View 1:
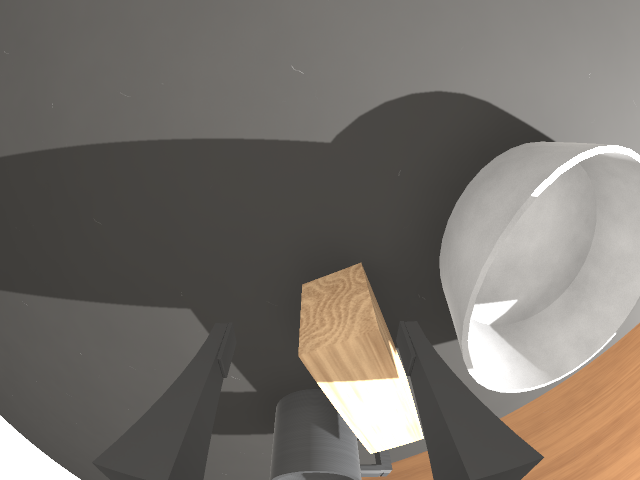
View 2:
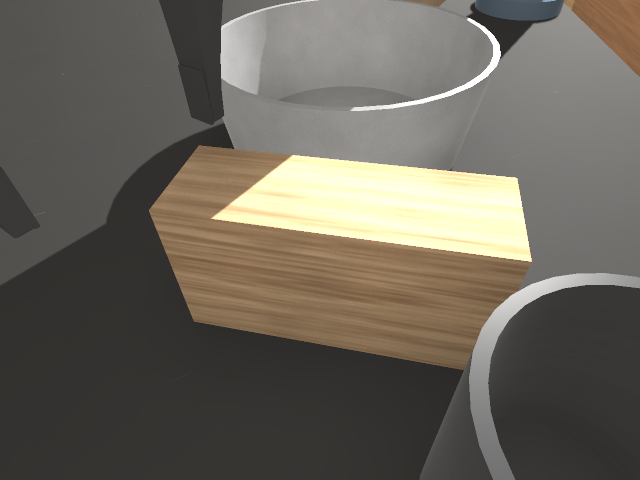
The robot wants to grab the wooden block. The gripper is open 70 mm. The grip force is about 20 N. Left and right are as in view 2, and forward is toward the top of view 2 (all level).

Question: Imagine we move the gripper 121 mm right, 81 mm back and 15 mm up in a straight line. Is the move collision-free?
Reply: Yes
